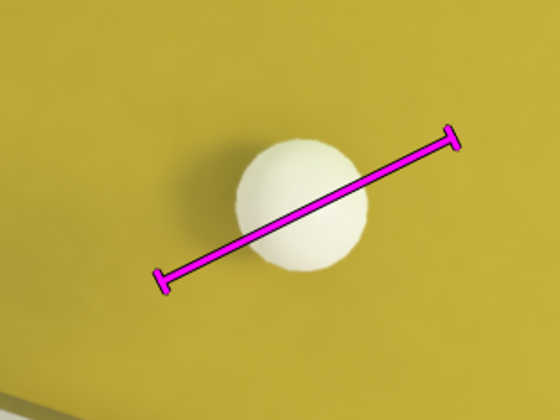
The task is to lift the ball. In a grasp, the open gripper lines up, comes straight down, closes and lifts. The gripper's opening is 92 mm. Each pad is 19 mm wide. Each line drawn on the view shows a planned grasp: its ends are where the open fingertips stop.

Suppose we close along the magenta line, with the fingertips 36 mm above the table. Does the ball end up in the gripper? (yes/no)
no
